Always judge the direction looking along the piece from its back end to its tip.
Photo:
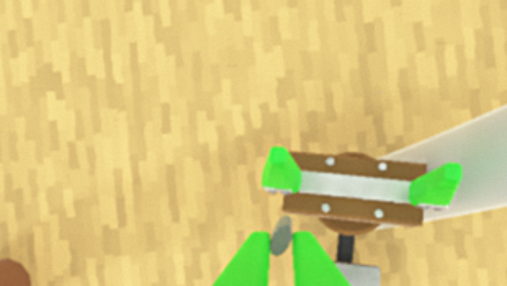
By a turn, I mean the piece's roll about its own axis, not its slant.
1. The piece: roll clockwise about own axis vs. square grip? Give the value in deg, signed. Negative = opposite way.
24
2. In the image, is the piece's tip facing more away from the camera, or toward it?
away
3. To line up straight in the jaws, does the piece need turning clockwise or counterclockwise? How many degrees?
24 degrees counterclockwise
